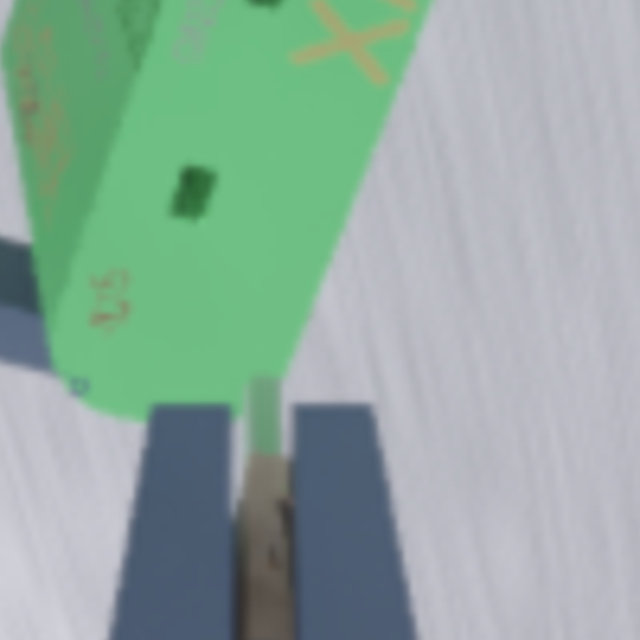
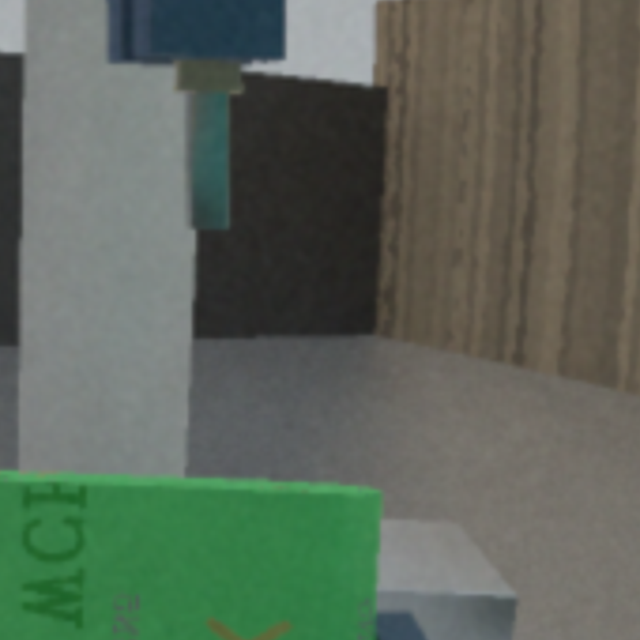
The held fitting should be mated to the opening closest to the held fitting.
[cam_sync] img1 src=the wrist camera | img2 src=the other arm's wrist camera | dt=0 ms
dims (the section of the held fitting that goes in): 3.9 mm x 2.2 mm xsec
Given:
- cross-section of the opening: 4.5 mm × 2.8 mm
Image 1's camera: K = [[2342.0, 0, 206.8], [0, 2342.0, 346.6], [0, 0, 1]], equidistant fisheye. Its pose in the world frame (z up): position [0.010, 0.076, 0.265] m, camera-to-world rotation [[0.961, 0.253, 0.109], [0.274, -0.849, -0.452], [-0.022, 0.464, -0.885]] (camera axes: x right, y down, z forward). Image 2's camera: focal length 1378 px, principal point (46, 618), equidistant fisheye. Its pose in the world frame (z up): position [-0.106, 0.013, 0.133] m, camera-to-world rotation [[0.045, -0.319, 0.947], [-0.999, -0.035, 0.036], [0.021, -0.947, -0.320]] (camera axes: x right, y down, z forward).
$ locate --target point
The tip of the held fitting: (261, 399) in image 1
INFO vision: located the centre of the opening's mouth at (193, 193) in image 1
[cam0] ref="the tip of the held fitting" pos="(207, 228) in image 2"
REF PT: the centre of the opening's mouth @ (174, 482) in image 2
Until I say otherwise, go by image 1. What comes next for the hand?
Tilt the held fitting's tail end 8 degrees to the right and 7 degrees away from the viewer, pivoting on its leading end. Roll it 9 degrees clockwise, as seen from its tail end. Move the held fitting 3.2 mm toward the viewer. Then slide it straight in.
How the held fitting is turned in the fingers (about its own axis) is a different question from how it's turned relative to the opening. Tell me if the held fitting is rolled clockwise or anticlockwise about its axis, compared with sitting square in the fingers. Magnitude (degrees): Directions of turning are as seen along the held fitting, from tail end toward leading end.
Can't tell exactly from this view: somewhere between 31 degrees clockwise and 1 degree clockwise. A closer look or another angle would help.
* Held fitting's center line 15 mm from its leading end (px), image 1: (262, 510)
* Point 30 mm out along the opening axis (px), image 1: (258, 399)
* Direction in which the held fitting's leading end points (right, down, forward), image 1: [0.02, -0.44, 0.90]
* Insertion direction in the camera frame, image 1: [-0.15, -0.50, 0.85]
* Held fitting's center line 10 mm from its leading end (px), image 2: (208, 128)
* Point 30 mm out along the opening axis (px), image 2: (183, 177)
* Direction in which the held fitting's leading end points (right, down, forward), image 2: [0.01, 0.95, 0.32]
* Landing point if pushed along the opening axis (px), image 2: (199, 482)
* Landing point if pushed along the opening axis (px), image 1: (206, 227)
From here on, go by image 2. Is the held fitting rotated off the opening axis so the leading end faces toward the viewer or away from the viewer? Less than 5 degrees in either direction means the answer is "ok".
Away
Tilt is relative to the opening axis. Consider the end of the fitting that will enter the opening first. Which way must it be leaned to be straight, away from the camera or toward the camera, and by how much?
Toward the camera, 10°
